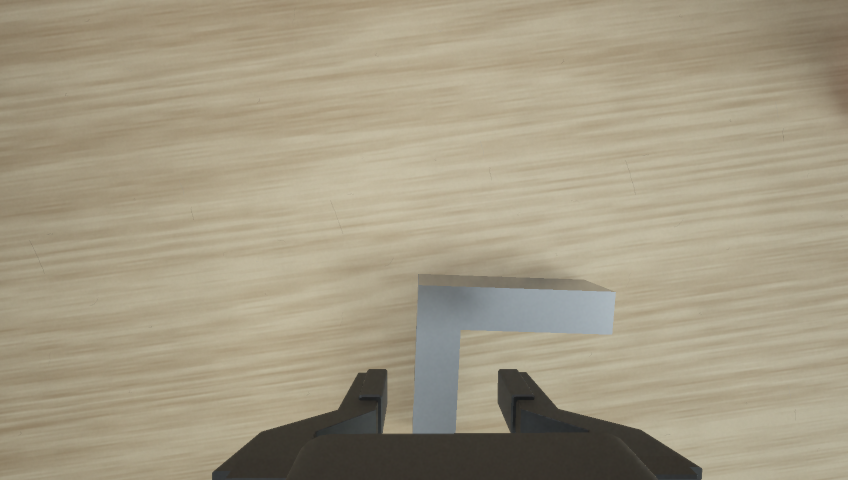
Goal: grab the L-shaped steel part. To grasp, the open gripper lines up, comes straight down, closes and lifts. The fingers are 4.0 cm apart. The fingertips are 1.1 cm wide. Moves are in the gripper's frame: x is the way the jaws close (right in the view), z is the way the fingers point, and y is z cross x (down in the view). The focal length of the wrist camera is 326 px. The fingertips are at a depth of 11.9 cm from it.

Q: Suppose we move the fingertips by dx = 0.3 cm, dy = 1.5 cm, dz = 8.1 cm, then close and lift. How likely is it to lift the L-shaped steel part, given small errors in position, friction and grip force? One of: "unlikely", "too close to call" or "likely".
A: likely
